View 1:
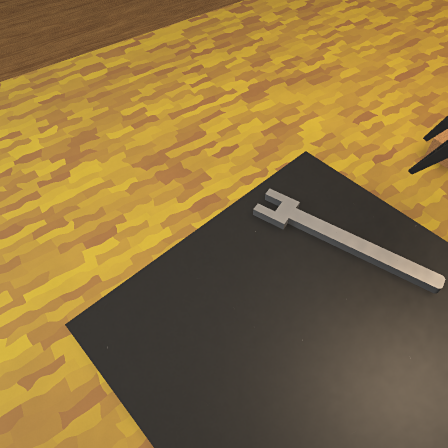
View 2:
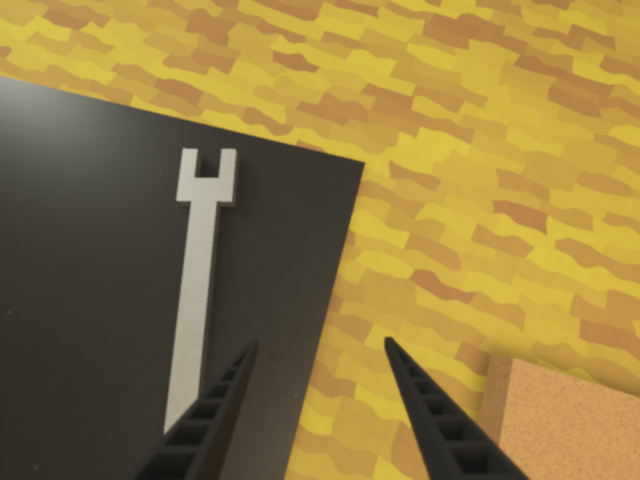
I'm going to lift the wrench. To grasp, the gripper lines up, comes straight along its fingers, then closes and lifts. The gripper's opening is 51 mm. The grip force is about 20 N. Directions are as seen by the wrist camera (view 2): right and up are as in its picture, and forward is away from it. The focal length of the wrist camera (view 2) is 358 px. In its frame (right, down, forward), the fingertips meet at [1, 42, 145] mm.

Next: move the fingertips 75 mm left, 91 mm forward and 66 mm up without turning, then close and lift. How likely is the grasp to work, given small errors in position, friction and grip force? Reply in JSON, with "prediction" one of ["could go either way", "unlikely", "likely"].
{"prediction": "likely"}

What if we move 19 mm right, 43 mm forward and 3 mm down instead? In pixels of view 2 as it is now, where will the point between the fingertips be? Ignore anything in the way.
[357, 325]

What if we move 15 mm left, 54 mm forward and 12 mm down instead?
[294, 336]

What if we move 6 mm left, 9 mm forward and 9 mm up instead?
[306, 317]

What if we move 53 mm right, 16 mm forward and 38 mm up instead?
[437, 248]

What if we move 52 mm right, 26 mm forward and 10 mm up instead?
[430, 307]

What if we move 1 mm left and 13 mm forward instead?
[318, 334]

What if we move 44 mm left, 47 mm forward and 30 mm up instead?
[238, 261]
